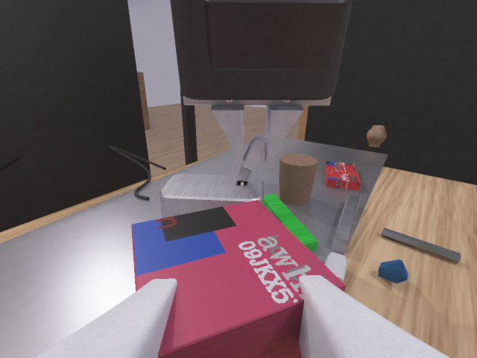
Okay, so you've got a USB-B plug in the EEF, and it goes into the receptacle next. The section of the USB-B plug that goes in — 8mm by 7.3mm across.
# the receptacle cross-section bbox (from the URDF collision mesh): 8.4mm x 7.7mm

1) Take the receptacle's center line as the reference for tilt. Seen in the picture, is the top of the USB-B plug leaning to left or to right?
right
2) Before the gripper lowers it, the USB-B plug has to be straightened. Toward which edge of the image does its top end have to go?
Left
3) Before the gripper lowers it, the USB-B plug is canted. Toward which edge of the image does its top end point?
Right
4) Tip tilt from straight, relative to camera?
5° away from the camera.
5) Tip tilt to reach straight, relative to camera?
5° toward the camera.
